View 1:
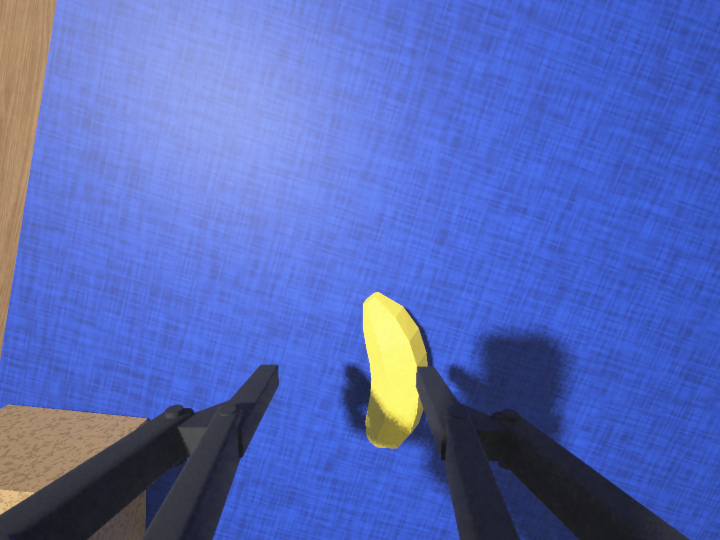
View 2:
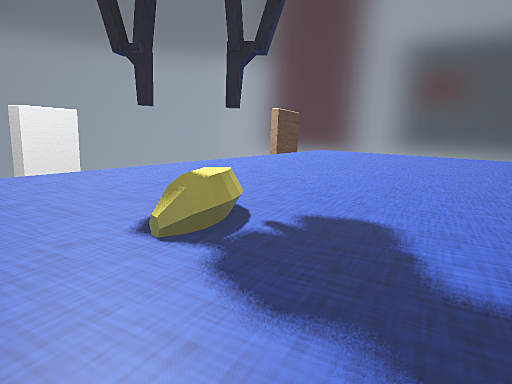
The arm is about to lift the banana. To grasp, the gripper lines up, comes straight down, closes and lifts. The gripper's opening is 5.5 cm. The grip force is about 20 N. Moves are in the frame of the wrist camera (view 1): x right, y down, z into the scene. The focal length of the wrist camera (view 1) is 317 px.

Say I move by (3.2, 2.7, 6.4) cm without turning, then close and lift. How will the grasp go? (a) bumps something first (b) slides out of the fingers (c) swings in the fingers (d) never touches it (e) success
e
